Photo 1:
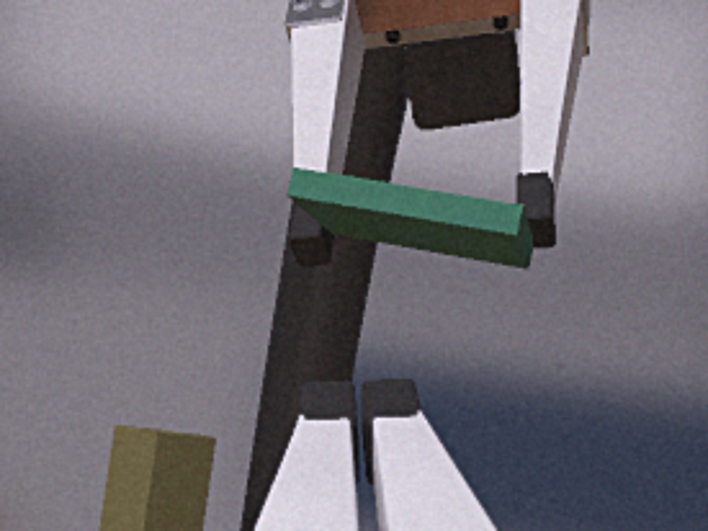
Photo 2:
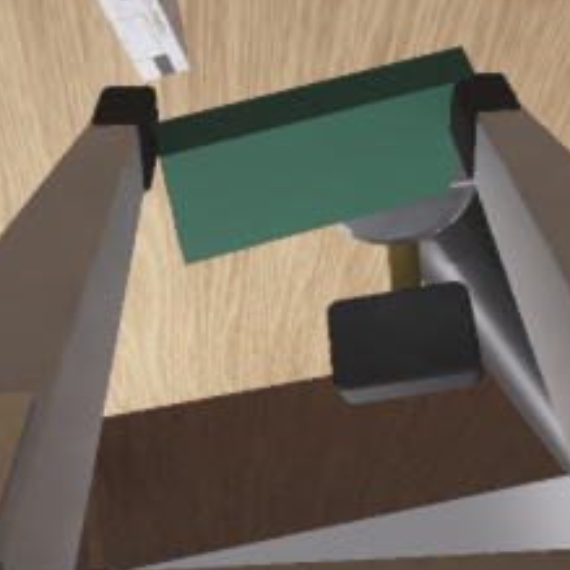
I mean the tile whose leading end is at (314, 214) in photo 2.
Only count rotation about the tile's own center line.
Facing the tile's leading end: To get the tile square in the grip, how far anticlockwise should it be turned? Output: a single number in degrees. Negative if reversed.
15
